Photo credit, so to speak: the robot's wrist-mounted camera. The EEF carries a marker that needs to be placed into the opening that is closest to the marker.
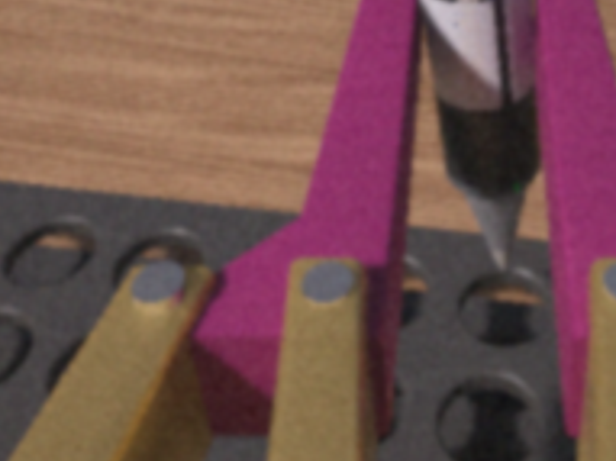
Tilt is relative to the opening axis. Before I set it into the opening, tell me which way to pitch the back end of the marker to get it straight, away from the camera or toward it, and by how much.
Away from the camera by 4°
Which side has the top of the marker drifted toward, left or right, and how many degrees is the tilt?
Left, 5°
